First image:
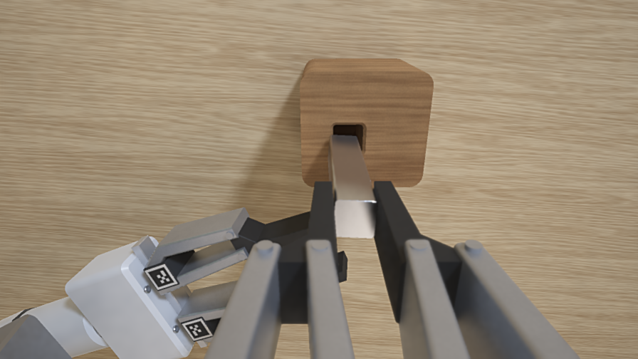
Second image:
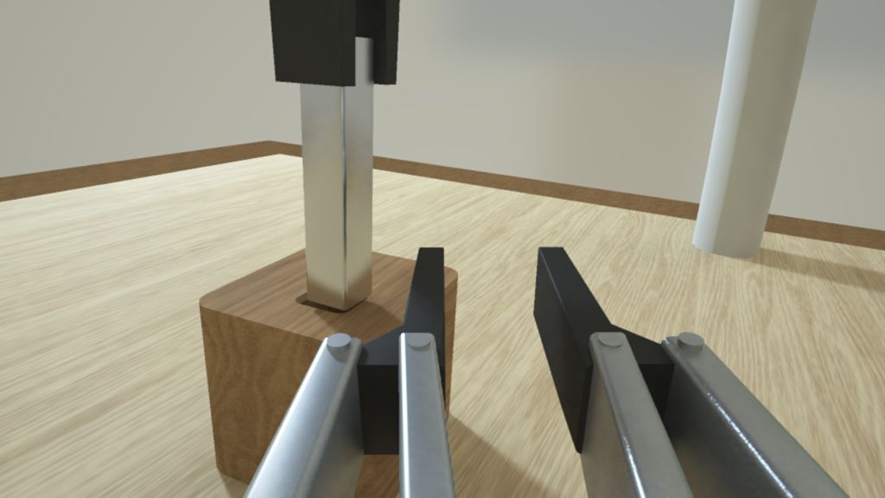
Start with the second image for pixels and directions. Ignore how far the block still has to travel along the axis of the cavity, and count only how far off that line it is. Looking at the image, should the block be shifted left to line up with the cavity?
Yes
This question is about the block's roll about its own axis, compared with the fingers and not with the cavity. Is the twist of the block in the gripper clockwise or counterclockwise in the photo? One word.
clockwise
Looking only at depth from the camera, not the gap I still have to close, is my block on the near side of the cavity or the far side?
It's on the near side.
